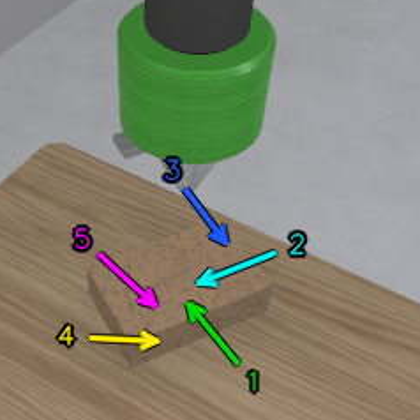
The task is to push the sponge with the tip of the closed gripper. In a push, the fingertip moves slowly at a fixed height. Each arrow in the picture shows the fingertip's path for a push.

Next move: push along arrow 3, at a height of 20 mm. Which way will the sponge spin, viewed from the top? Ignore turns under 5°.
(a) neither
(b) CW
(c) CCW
b
